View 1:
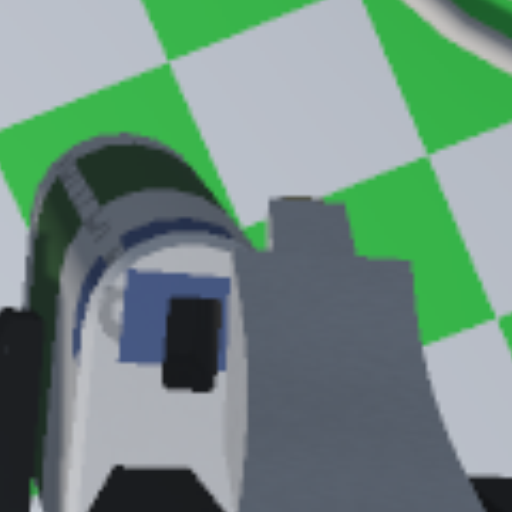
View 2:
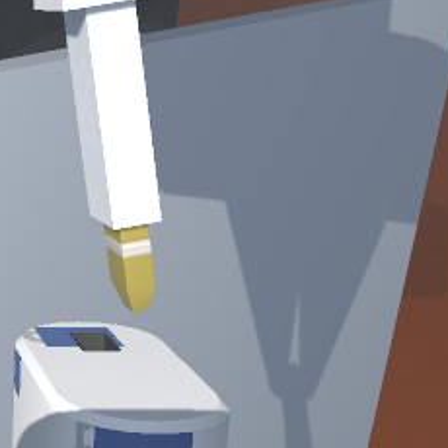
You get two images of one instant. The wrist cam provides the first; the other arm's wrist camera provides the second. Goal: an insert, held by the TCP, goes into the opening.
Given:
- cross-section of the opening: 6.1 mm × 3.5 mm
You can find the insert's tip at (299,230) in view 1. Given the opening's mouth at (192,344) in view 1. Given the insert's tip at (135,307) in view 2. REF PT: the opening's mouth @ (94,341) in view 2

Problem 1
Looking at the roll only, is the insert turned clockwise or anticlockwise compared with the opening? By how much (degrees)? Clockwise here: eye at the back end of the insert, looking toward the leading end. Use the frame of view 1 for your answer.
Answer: 3 degrees anticlockwise
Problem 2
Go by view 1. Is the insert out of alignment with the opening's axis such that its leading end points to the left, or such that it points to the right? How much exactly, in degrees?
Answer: 10 degrees right
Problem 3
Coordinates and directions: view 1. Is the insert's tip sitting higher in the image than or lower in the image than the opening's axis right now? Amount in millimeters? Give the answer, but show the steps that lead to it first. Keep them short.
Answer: Leading end at (299,230), opening at (192,344)
Gap along the axis ≈ 1.0 mm
Pushed straight in, it lands at (296,227)
Its miss has a component of 116.7 px toward the top of the picture
Scale that way ≈ 15.39 px/mm
Offset = 116.7 / 15.39 = 7.6 mm
Answer: 7.6 mm higher
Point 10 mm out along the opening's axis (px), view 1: (219,389)
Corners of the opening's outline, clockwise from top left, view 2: (67,331), (105,331), (122,351), (82,351)
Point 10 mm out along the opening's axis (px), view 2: (99,232)
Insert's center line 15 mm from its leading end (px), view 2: (116,156)
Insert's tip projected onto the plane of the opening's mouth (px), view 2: (135,317)
